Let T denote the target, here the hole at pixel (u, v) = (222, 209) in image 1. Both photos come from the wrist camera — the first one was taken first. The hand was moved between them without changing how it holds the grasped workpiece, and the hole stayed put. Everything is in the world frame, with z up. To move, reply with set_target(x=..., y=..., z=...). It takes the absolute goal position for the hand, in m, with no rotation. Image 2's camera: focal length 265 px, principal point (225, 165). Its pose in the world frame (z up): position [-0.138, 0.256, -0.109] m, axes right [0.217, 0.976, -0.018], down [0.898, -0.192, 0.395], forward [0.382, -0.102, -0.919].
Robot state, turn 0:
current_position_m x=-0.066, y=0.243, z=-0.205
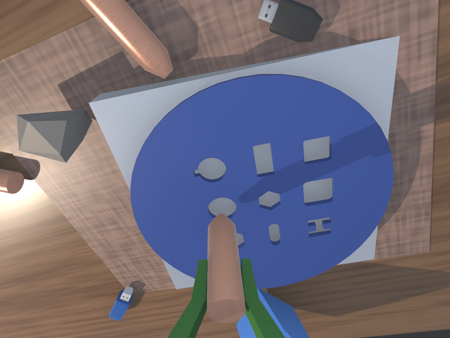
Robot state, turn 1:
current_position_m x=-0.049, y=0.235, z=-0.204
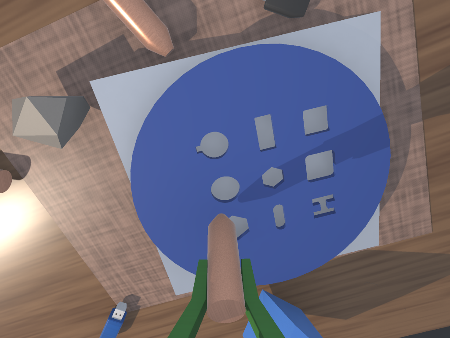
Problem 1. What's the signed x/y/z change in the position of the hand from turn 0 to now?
x=0.017, y=-0.008, z=0.001
